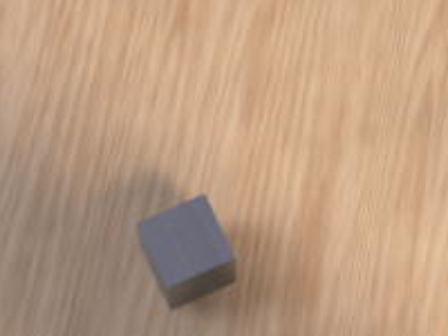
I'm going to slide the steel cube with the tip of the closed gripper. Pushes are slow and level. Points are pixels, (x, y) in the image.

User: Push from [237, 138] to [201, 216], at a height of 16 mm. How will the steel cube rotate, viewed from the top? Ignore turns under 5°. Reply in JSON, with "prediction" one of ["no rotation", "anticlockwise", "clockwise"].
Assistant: {"prediction": "no rotation"}
